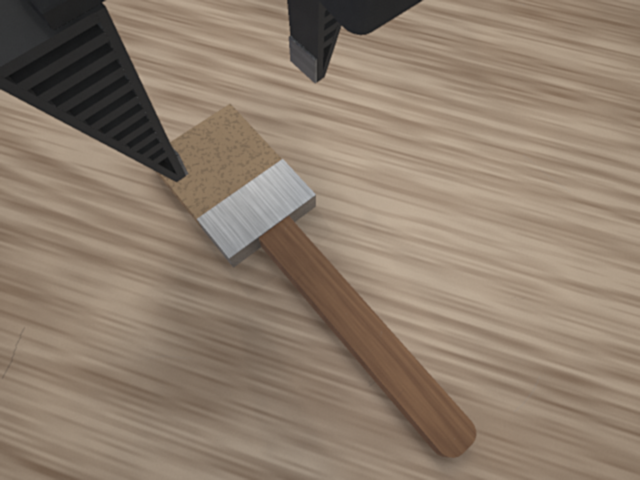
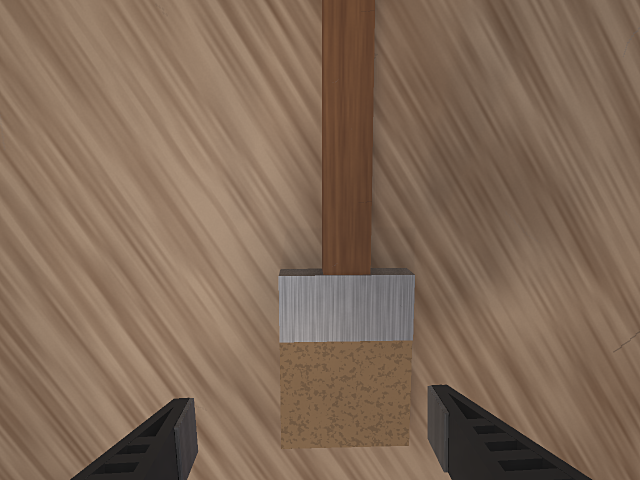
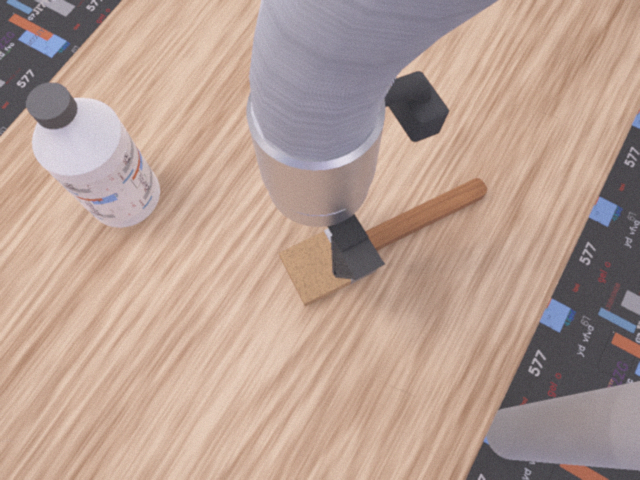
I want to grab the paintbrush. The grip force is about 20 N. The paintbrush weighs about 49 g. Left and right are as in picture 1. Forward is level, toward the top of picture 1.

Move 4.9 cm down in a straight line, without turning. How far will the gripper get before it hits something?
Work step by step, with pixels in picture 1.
Path of the gripper's tip: (242, 115) to (255, 172)
Height above the table: 5.0 cm to 0.1 cm
After 3.7 cm, a finger hits the paintbrush at (206, 213).
Answer: About 3.7 cm
